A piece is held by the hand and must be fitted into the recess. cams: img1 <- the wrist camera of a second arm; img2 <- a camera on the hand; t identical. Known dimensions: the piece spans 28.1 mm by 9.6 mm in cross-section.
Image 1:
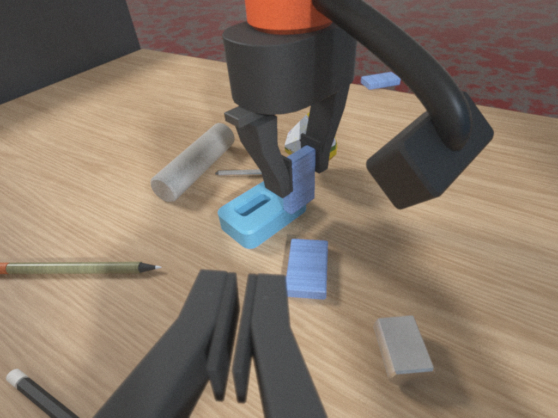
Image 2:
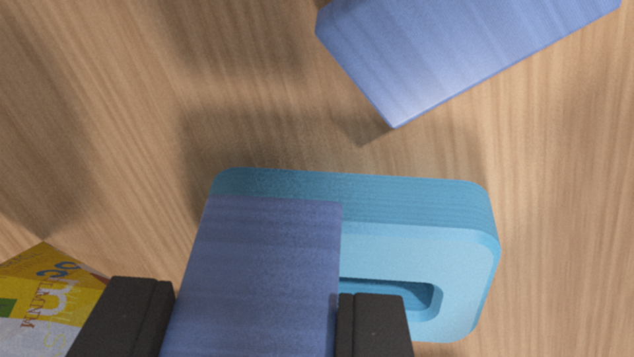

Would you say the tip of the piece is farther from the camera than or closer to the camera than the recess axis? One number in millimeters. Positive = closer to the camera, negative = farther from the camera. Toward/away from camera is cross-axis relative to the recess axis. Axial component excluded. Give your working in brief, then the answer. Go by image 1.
Image 1: tip at (299, 204), recess at (253, 203)
Image 2: tip at (275, 211), recess at (371, 299)
Let g be the gap along the axis, d the offset away from image 1's camera, and s the offset to the right in image 1
s ≈ 37.2 mm
In image 1 it looks -6.0 mm out along the axis: 0.76 g + 0.64 d - 0.06 s = -6.0
In image 2 it looks -20.0 mm across the axis (right is positive): -0.7 d - 0.71 s = -20.0
Solving: g = 2.8 mm, d = -9.2 mm
So: 9.2
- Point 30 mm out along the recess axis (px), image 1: (249, 173)
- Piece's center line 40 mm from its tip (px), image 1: (298, 162)
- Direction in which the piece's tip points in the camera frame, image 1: [0.06, 0.74, 0.67]
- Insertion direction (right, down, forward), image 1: [0.06, 0.74, 0.67]
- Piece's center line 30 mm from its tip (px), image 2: (254, 334)
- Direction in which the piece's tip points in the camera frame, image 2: [0.07, -0.66, 0.75]
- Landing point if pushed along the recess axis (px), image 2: (276, 203)
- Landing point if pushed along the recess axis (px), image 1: (299, 206)
